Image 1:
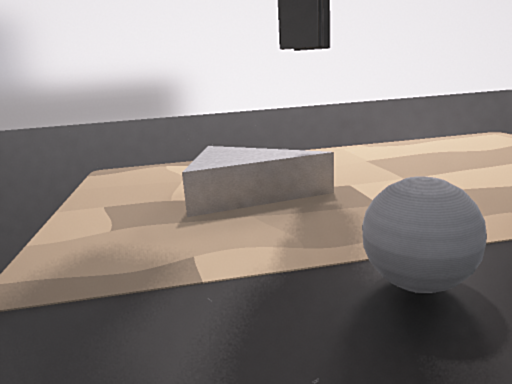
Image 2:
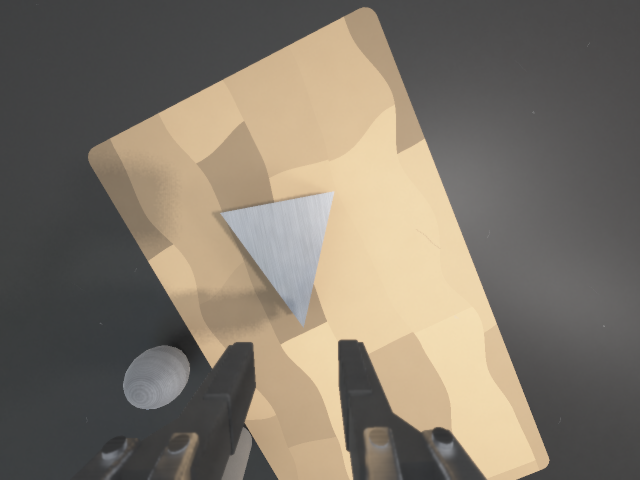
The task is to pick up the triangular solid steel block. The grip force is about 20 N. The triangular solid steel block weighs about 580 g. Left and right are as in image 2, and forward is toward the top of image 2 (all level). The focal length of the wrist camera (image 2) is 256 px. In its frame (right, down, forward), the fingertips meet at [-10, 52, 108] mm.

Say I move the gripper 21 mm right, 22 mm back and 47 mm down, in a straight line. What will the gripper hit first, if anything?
Nothing
